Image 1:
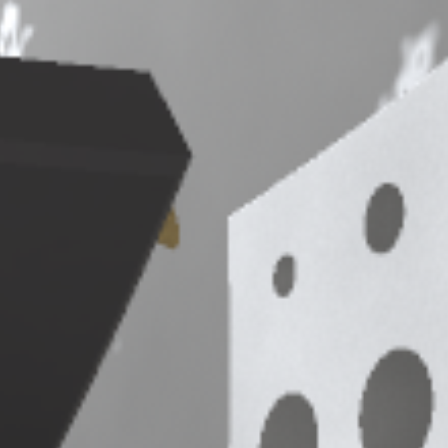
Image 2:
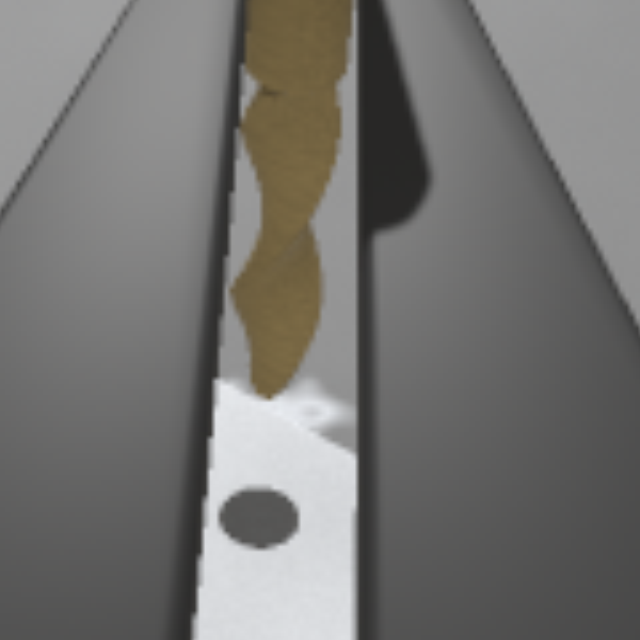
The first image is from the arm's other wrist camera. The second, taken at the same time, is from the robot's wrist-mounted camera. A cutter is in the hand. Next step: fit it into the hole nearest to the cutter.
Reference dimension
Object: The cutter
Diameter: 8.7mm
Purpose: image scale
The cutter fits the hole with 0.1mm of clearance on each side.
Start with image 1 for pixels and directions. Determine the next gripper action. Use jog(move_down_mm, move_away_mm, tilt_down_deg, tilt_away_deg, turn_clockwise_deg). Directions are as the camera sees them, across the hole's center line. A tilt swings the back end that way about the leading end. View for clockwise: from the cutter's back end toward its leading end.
jog(-2.4, 2.6, 0, 0, 0)
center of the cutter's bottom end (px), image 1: [167, 222]
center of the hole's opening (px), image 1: [383, 218]
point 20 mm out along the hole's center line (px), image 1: [247, 208]
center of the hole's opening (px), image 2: [259, 517]
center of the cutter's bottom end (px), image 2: [269, 367]
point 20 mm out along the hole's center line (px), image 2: [269, 411]
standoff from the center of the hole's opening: 31.6 mm
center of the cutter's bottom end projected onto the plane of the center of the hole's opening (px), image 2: [253, 541]
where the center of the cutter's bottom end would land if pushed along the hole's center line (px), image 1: [392, 238]
